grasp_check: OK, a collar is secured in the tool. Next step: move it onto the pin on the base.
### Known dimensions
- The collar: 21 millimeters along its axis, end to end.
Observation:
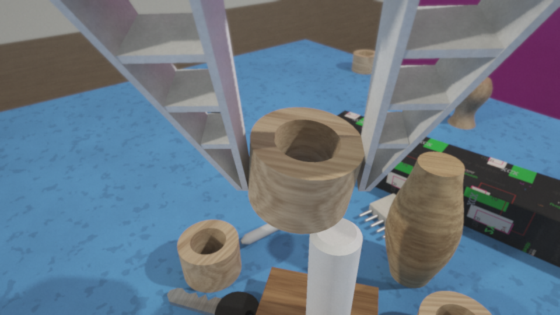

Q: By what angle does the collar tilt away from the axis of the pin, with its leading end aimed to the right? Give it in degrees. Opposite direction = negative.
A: -7
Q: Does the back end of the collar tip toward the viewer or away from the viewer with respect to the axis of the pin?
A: toward
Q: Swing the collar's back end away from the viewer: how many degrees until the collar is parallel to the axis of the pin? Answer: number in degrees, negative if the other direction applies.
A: +7
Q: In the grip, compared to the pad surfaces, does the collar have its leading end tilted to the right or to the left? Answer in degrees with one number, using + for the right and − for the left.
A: -7
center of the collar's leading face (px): (298, 193)
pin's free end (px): (336, 230)
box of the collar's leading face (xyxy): [248, 160, 347, 234]
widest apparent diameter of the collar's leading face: 101 px
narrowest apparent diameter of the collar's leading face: 73 px
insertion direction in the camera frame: [0.01, 0.83, 0.55]
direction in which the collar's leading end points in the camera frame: [-0.08, 0.75, 0.66]
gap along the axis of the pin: 14.8 mm
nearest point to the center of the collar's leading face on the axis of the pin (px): (340, 195)
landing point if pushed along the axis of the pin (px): (297, 228)
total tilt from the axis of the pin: 10°
